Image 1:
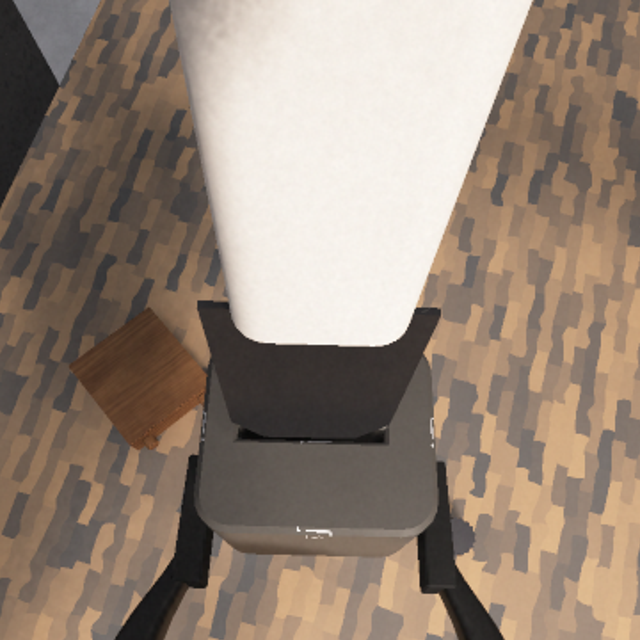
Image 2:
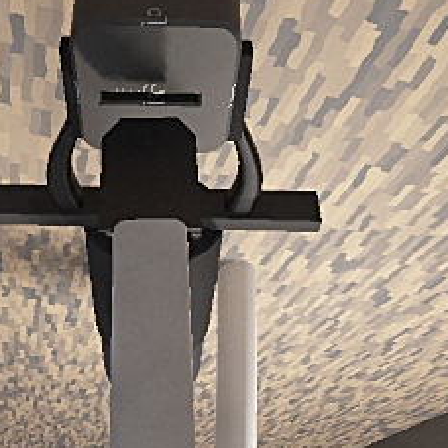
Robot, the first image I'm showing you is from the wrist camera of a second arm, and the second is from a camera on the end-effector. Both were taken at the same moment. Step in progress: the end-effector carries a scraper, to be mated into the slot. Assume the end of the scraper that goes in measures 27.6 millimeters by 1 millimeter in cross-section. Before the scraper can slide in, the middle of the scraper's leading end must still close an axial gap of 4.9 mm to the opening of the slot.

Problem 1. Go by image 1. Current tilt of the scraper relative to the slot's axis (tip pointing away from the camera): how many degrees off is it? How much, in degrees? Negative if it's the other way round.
-1

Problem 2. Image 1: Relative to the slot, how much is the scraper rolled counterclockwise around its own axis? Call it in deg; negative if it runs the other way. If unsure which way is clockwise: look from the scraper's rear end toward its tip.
+1

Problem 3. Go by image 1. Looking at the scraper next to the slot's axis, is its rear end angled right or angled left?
right

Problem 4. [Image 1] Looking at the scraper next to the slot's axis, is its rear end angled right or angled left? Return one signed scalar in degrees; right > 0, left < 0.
+2

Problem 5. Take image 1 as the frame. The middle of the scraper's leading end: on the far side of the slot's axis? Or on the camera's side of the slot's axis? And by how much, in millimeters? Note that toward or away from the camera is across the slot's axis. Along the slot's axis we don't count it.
camera's side, 2 mm
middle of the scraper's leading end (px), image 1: (309, 436)
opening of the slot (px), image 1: (311, 433)
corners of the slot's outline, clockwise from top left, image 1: (237, 424), (384, 428), (385, 441), (236, 437)
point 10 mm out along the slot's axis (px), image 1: (311, 414)
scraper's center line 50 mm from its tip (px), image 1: (324, 265)
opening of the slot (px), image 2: (150, 99)
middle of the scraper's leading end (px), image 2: (148, 118)
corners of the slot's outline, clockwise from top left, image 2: (100, 93), (200, 95), (199, 104), (101, 102)
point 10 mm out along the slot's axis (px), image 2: (149, 123)
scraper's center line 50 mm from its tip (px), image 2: (150, 252)
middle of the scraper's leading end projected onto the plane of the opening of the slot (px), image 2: (149, 106)
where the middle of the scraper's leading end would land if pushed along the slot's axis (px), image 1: (309, 444)
